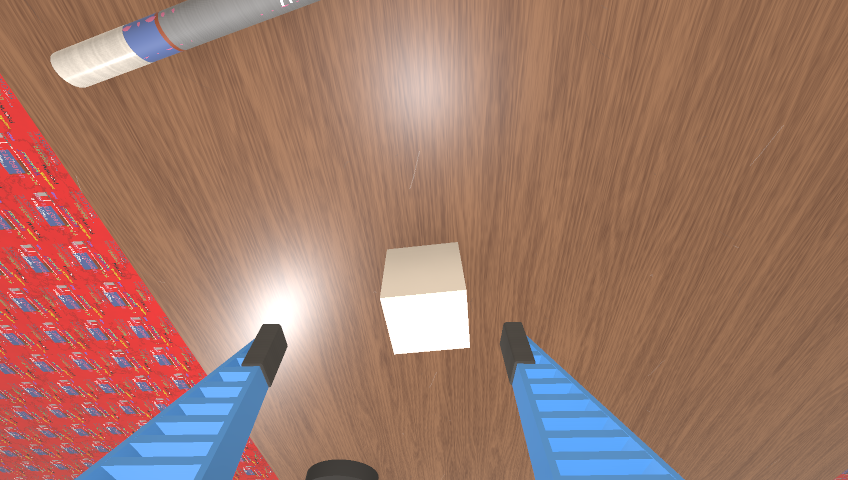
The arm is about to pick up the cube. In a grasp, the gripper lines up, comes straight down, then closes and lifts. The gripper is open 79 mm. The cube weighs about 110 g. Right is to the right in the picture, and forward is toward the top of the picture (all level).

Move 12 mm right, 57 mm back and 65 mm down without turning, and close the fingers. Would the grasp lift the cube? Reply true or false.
true
